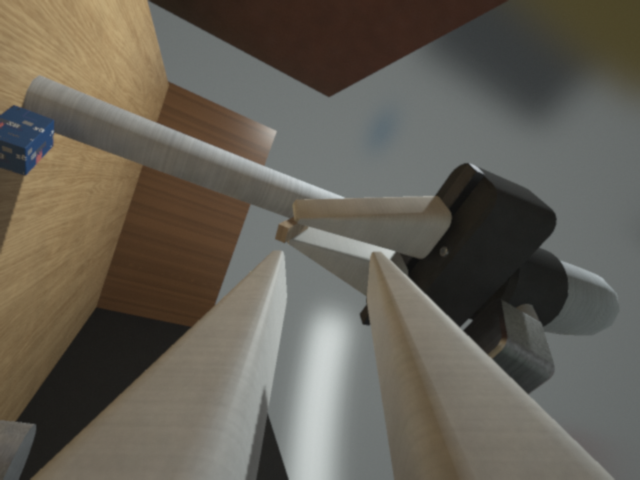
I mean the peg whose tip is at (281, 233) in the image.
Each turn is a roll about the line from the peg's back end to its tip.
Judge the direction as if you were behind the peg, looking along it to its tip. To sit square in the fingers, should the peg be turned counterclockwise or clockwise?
counterclockwise
